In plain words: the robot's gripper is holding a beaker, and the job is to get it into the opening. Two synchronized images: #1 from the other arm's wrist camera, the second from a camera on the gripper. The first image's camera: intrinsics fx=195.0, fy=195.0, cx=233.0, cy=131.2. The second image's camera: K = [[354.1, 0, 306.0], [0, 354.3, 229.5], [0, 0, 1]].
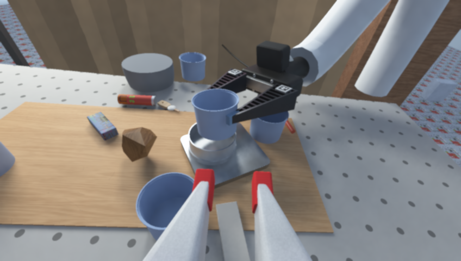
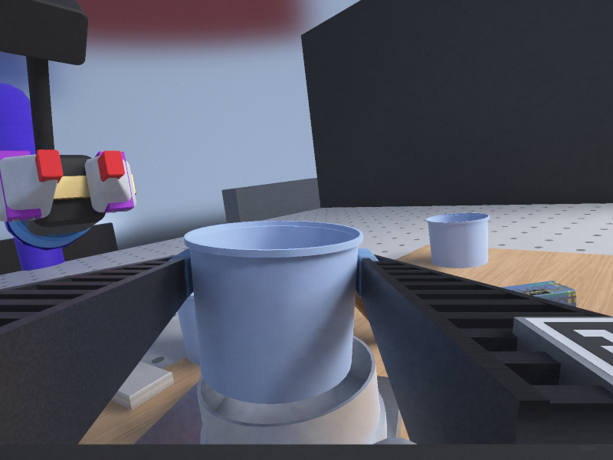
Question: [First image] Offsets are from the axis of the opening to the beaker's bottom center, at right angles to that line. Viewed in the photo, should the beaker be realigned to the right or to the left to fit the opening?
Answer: Left
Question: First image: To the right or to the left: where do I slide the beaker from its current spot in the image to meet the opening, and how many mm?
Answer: To the left, 6 mm
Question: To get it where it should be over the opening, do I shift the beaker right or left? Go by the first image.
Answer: left
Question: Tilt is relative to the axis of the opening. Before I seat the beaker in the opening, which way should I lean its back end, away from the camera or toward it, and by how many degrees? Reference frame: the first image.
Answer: Toward the camera, by 5 degrees.
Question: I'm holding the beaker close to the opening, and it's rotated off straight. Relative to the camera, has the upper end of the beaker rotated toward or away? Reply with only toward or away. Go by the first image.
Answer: away
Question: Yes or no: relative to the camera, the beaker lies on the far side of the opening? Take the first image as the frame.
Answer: Yes
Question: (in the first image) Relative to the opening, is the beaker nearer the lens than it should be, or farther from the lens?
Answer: Farther
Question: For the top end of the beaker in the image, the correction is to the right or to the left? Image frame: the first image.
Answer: right
